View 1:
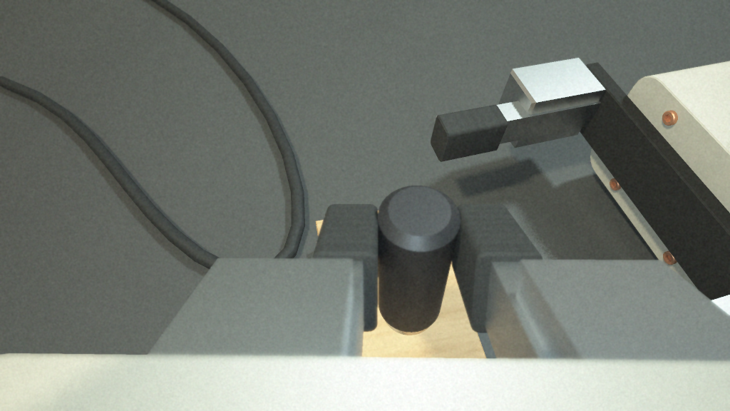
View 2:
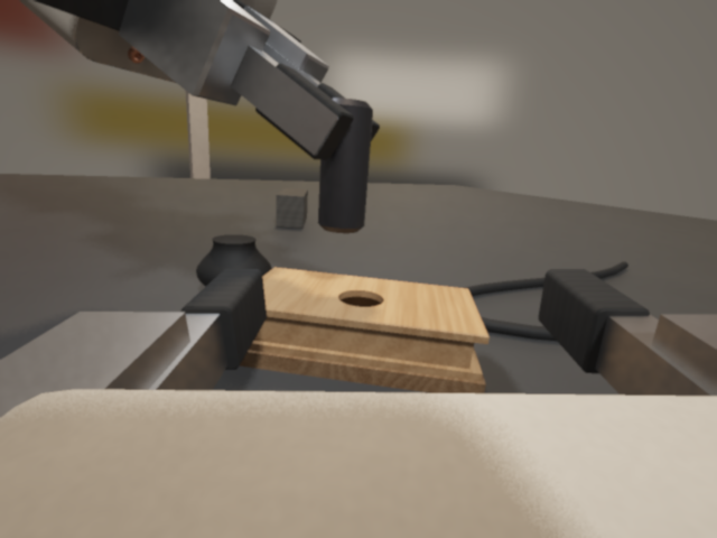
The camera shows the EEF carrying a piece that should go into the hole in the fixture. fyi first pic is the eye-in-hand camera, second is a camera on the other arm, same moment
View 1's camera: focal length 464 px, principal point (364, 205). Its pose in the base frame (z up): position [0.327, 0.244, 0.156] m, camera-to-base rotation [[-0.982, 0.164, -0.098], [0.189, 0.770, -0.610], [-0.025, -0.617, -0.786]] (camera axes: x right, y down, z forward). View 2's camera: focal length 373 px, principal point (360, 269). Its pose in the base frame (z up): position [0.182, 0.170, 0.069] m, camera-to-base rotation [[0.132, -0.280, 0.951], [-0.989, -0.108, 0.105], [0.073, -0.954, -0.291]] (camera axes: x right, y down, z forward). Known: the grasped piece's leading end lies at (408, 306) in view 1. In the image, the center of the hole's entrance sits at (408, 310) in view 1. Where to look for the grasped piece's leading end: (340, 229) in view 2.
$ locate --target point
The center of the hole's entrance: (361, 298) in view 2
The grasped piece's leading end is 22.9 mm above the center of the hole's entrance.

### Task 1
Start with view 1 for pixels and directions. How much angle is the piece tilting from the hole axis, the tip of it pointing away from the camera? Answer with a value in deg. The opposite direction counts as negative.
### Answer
0
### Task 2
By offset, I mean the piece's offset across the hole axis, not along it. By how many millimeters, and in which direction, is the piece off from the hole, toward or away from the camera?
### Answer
9.8 mm toward the camera
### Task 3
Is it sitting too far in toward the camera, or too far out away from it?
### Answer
Too far in toward the camera
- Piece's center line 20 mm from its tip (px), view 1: (413, 266)
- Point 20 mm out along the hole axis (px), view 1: (411, 278)
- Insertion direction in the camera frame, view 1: [0.02, 0.62, 0.79]
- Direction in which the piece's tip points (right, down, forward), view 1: [0.02, 0.62, 0.79]
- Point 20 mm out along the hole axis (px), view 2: (365, 242)
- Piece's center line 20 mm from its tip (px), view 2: (344, 170)
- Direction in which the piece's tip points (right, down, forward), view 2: [-0.07, 0.95, 0.29]
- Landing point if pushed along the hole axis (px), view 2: (337, 291)
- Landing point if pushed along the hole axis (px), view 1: (405, 340)
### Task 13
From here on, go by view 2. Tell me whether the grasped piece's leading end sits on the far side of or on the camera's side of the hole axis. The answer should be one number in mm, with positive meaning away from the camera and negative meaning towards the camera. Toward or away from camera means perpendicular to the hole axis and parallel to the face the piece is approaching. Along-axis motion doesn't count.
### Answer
4.6
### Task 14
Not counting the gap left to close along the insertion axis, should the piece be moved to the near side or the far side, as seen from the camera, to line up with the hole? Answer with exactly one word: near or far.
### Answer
near
